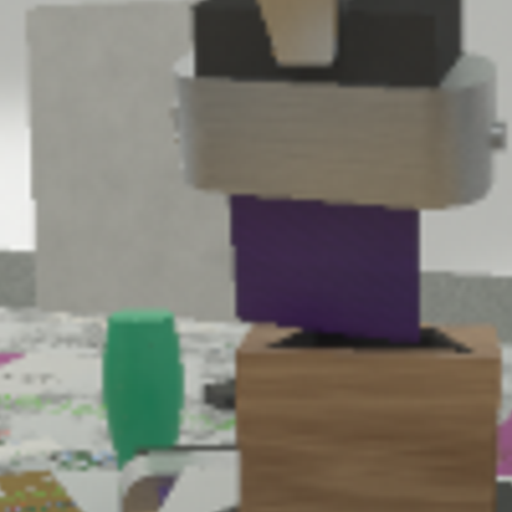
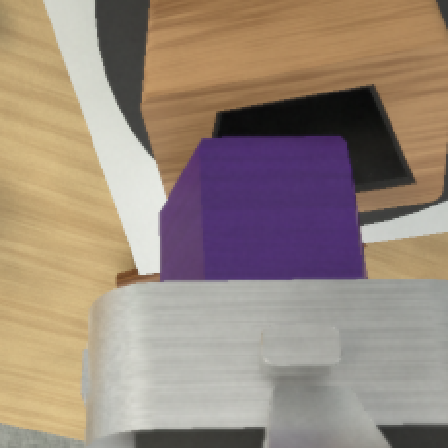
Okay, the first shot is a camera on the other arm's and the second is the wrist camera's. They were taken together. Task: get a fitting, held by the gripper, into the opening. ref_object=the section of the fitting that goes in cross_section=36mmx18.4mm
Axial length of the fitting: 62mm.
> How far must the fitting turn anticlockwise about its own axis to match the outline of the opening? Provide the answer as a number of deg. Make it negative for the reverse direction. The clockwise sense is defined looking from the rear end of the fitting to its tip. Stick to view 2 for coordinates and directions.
13
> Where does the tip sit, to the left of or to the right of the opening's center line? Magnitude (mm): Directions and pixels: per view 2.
left, 6 mm
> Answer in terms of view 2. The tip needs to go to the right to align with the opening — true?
yes
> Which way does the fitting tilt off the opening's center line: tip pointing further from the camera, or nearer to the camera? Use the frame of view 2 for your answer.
nearer
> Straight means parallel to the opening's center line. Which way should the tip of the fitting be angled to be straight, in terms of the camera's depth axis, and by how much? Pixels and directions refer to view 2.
Away from the camera, 15°
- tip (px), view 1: (340, 312)
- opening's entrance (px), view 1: (371, 337)
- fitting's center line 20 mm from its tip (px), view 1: (337, 216)
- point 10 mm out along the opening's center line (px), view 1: (372, 286)
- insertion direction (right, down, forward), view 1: [0.02, 0.96, 0.27]
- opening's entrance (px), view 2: (299, 152)
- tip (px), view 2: (264, 172)
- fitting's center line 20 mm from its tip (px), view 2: (273, 276)
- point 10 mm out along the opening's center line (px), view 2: (303, 190)
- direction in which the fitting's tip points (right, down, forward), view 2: [-0.02, -0.93, 0.36]
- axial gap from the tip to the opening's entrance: 5 mm
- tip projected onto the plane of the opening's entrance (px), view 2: (263, 154)
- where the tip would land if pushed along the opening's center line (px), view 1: (340, 336)
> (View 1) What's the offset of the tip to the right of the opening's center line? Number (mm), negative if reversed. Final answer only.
-6
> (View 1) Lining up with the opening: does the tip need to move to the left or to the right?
right
